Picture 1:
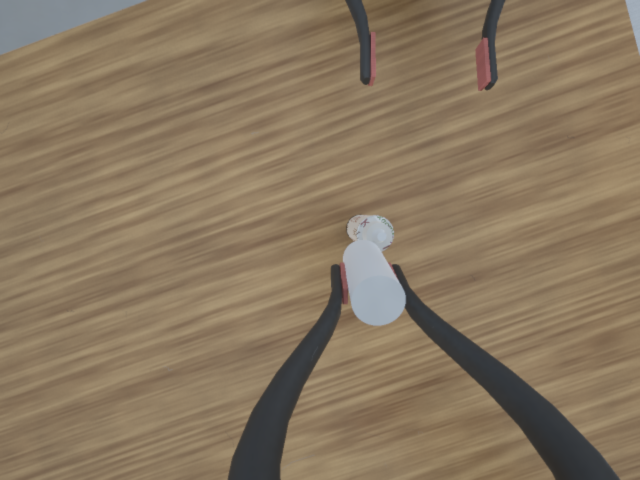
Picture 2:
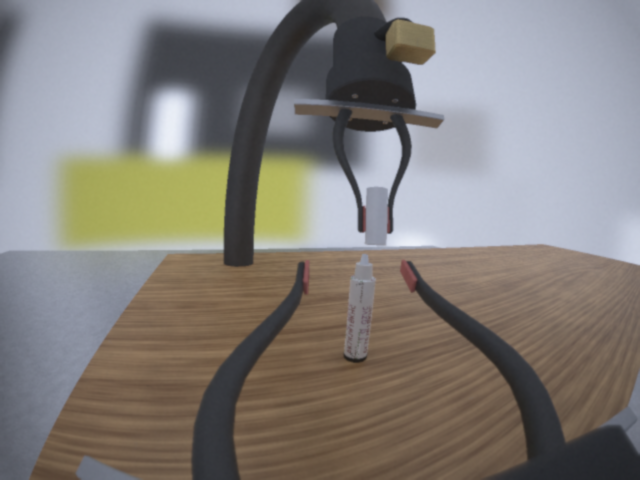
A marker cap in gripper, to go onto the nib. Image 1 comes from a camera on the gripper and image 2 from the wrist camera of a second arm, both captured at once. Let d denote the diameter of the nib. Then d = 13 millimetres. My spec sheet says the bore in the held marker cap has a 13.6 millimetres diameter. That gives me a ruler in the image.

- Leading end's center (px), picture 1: (362, 258)
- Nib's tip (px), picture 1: (381, 236)
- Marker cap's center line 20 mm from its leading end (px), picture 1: (368, 275)
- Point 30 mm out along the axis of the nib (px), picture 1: (397, 242)
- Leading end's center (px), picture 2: (375, 244)
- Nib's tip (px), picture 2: (365, 254)
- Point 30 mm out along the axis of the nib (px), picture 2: (367, 211)
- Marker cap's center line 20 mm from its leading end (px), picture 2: (376, 217)
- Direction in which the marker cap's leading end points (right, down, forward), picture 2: [-0.05, 1.00, -0.03]
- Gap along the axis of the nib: 5.8 mm
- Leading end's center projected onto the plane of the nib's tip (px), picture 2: (374, 252)
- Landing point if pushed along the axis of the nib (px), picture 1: (360, 256)

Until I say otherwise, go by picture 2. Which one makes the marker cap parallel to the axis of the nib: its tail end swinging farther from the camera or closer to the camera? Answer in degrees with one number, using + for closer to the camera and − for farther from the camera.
10

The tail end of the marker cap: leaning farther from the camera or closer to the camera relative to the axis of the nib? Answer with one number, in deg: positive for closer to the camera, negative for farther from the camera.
-10

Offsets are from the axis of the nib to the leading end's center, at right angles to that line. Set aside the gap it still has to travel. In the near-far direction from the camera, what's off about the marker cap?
It's too far from the camera.

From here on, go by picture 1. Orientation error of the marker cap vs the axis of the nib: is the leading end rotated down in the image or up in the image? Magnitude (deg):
10 deg up

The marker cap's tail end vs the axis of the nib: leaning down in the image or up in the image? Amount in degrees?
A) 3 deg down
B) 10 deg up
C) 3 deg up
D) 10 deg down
D
